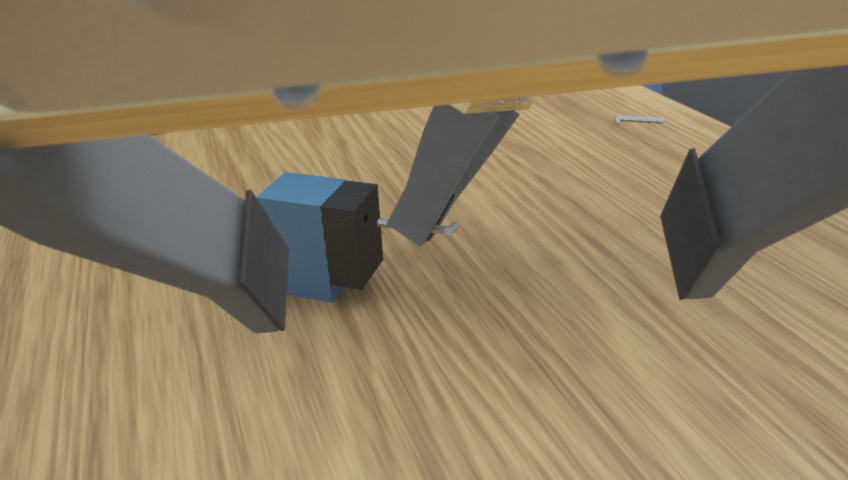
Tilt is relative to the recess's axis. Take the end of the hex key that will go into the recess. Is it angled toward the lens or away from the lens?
Toward the lens
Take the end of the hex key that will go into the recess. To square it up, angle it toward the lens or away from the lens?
Away from the lens
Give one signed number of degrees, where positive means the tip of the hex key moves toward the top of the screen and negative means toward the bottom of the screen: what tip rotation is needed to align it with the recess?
2
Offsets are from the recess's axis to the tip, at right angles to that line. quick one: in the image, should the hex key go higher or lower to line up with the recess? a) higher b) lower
a
